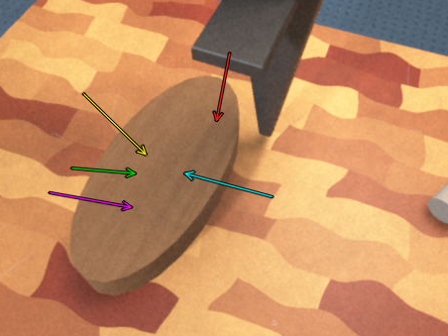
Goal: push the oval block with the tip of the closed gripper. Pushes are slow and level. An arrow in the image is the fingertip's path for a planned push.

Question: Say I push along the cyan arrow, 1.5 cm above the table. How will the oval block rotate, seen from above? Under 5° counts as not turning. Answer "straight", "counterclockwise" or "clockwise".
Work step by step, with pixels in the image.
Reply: The push goes from (272, 196) to (185, 173).
In the image, it goes mostly left.
The center of mass is at (164, 173). Projected to the push's height, it's at (163, 169).
The push's line passes through the center of mass.
Pushing left, through the center of mass, slides it with almost no turn.
Answer: straight
